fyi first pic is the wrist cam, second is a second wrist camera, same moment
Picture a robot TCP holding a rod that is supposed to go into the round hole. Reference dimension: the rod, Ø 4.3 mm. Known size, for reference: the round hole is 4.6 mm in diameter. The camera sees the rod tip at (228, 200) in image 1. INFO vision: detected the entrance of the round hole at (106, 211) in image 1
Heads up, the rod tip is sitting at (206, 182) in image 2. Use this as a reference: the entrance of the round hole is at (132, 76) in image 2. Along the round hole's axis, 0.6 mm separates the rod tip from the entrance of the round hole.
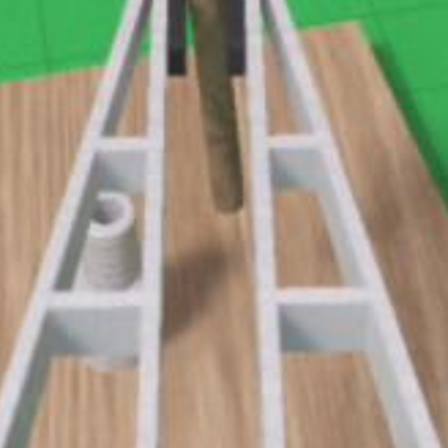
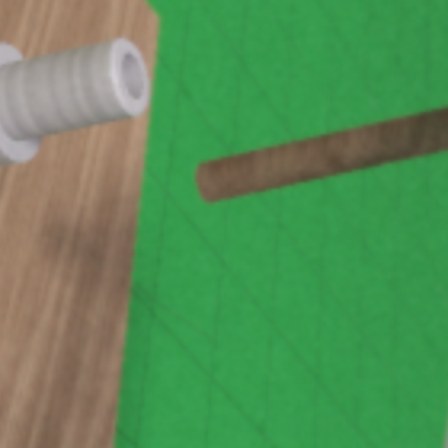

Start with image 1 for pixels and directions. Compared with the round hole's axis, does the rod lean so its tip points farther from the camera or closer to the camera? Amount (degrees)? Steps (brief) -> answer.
Tip at (228, 200)
30 mm back along its center line: (211, 47)
If it were straight, that would be at (229, 35)
The difference has a component of 9.9 px closer to the camera
At about 5.92 px/mm, that's 9.9 / 5.92 = 1.7 mm
Its rear end leans asin(1.7 / 30) = 3° that way, so its tip points farther from the camera
Final answer: 3° farther
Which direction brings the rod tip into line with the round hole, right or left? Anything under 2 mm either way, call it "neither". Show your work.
Tip at (228, 200), round hole at (106, 211)
Gap along the axis ≈ 0.6 mm
Pushed straight in, it lands at (228, 203)
Its miss has a component of 122.5 px right
Scale that way ≈ 7.61 px/mm
Offset = 122.5 / 7.61 = 16.1 mm
Final answer: left
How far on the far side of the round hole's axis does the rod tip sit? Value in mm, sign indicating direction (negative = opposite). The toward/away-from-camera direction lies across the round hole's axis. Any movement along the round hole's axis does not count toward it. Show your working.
Image 1: tip at (228, 200), round hole at (106, 211)
Image 2: tip at (206, 182), round hole at (132, 76)
Let g be the gap along the axis, d the offset away from image 1's camera, and s the offset to the right in image 1
s ≈ 16.1 mm
In image 1 it looks -0.2 mm out along the axis: 0.64 g + 0.77 d - 0.05 s = -0.2
In image 2 it looks 4.8 mm out along the axis: 0.92 g + 0.31 d + 0.26 s = 4.8
Solving: g = 0.6 mm, d = 0.3 mm
Final answer: 0.3
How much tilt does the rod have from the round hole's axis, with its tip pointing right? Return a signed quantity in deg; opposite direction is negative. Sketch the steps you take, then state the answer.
Tip at (228, 200)
30 mm back along its center line: (211, 47)
If it were straight, that would be at (229, 35)
The difference has a component of 18.1 px left
At about 8.43 px/mm, that's 18.1 / 8.43 = 2.1 mm
Its rear end leans asin(2.1 / 30) = 4° that way, so its tip points right
Final answer: 4
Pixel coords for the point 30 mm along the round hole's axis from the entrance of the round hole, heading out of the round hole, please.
(93, 46)
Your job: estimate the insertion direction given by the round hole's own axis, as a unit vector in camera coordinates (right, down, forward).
[-0.01, 0.79, 0.61]
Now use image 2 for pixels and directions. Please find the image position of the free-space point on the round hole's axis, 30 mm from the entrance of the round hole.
(430, 10)
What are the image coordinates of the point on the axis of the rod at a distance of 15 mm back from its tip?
(340, 152)
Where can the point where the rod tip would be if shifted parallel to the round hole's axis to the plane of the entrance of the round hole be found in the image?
(200, 183)
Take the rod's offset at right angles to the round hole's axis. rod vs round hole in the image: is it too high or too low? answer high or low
low
